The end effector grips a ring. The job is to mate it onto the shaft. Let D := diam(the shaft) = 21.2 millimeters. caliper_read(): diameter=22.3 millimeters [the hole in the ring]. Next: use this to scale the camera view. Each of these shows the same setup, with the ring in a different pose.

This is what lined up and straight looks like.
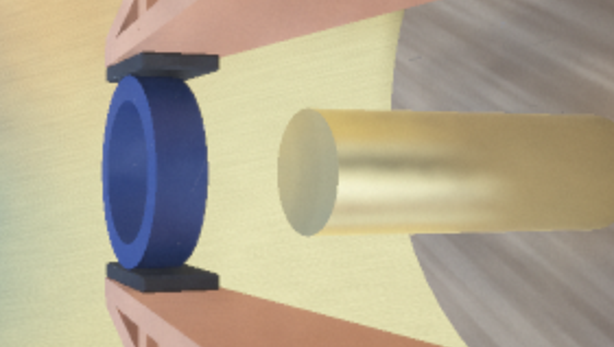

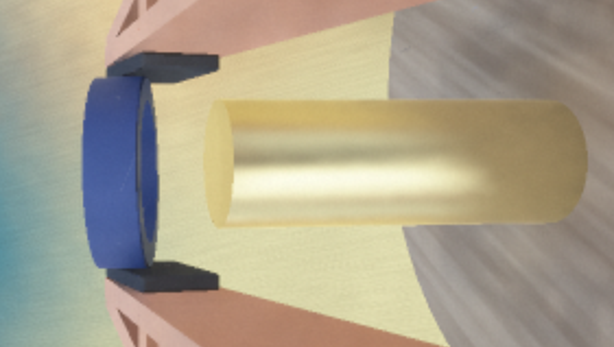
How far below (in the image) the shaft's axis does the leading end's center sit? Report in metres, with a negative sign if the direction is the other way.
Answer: 0.001
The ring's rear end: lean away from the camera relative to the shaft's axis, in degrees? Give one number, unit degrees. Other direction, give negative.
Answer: 15
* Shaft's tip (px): (217,163)
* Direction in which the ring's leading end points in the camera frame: [0.99, -0.02, -0.13]
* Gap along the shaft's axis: 0.012 m

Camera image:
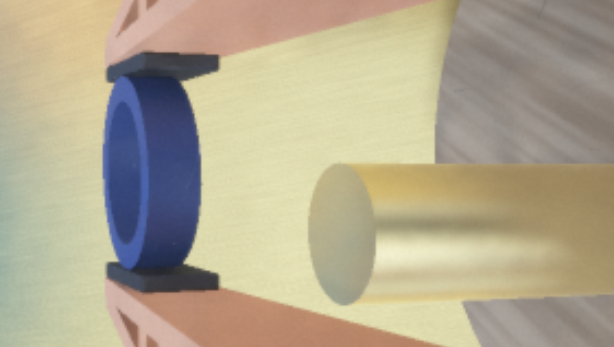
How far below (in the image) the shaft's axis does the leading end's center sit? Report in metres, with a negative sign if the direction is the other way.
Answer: -0.010
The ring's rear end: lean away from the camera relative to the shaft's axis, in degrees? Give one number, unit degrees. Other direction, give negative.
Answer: 0
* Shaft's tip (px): (339,233)
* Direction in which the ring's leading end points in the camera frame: [0.97, -0.03, 0.24]
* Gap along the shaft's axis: 0.022 m

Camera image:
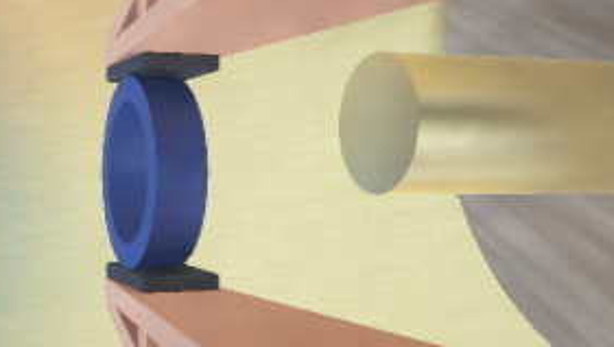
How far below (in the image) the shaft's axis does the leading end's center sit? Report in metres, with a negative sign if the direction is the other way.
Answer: 0.008
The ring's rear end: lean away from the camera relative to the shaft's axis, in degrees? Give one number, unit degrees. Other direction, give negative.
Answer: 0
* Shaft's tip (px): (375,123)
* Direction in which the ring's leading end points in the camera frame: [0.96, 0.00, 0.28]
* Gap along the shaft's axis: 0.026 m

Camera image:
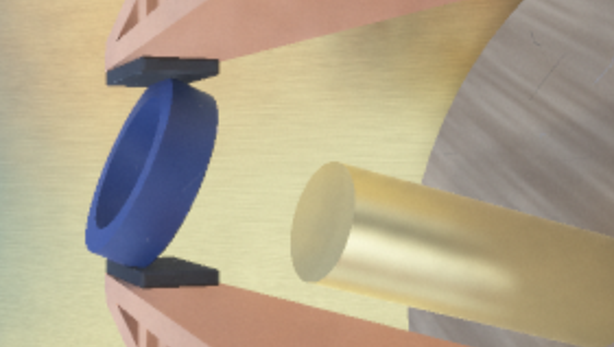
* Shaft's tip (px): (320,221)
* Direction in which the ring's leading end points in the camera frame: [0.89, 0.39, 0.23]
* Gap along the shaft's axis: 0.028 m

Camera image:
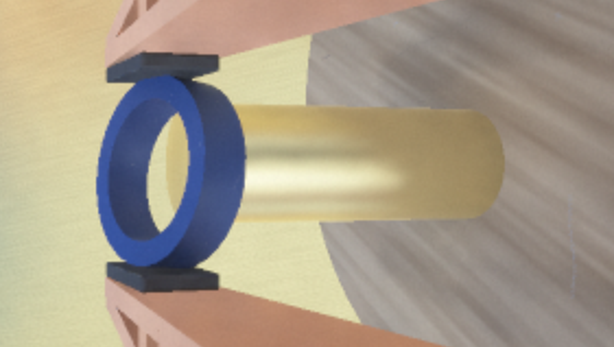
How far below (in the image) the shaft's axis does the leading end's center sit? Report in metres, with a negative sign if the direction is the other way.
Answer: 0.002
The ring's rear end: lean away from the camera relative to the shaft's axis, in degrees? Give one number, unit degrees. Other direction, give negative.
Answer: -15
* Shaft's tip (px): (185,163)
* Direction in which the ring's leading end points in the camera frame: [0.84, 0.11, 0.53]
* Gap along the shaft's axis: 0.004 m

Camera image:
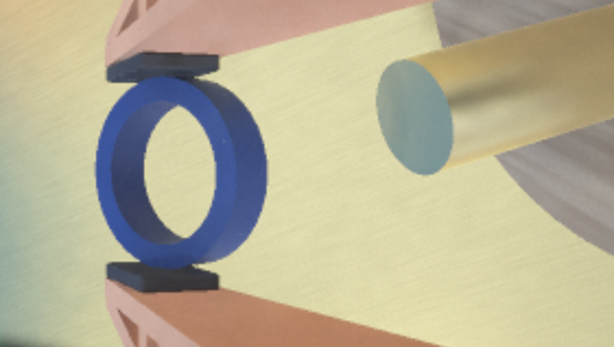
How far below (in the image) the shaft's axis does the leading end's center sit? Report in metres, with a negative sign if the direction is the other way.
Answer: -0.001
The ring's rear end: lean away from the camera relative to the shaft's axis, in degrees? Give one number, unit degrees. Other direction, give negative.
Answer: -29
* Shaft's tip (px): (412,117)
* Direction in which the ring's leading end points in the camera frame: [0.71, -0.04, 0.70]
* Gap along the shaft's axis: 0.043 m

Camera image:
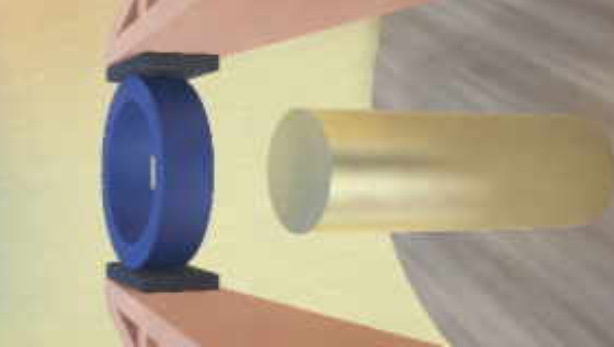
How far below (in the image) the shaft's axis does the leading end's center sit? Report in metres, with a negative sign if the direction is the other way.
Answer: 0.000
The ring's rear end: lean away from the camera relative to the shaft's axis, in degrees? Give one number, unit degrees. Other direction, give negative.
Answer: 0
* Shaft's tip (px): (297,171)
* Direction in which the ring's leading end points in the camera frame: [0.95, 0.00, 0.32]
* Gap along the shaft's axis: 0.022 m
